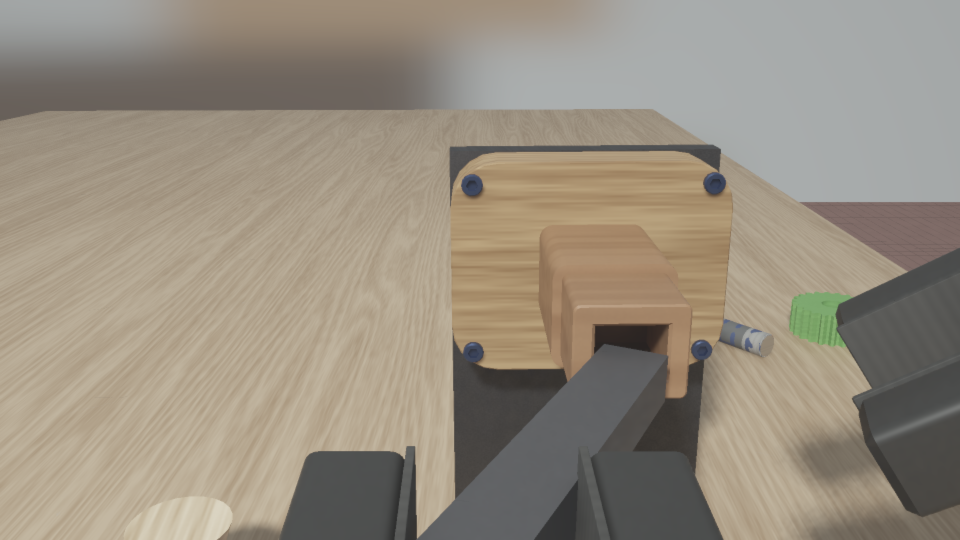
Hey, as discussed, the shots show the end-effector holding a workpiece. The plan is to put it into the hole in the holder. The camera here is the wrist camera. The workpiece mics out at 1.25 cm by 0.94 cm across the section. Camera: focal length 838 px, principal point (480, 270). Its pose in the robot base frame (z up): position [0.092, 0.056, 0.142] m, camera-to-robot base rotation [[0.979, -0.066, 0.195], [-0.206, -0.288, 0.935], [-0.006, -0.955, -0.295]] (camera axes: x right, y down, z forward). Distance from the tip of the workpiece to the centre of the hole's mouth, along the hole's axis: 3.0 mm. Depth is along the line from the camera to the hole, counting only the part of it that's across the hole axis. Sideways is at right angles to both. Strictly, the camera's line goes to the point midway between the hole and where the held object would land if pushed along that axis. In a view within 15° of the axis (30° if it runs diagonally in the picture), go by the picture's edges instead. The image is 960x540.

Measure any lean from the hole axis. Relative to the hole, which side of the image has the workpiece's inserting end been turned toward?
Right
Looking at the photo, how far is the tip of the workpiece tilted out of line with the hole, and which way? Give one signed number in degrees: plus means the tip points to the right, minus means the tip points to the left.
23.7°
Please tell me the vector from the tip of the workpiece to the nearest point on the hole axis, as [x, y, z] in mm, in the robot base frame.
[-0.1, 0.0, 2.6]
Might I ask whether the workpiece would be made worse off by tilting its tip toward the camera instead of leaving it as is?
No
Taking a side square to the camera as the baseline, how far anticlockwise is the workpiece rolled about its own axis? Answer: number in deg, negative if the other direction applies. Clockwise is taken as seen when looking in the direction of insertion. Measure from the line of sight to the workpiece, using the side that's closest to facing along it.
30.8
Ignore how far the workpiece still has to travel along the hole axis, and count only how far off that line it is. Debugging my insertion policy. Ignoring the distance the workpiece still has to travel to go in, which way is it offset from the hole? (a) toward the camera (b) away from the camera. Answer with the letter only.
b
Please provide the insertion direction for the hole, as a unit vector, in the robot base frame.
[0.19, 0.98, 0.00]
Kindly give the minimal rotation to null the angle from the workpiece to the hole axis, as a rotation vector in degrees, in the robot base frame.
[1, 0, 27]
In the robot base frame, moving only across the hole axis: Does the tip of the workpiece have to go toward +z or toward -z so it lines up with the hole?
+z
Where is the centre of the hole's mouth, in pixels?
(631, 353)
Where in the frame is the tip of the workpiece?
(634, 372)
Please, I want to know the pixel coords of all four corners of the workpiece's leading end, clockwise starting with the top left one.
(604, 343), (668, 355), (664, 401), (601, 388)
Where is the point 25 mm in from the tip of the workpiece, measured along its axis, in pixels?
(591, 426)
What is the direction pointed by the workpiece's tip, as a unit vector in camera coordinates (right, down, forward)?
[0.44, -0.25, 0.86]
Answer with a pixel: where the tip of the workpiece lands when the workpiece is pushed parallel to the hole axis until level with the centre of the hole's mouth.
(631, 366)
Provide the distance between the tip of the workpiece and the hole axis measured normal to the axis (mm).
2.6
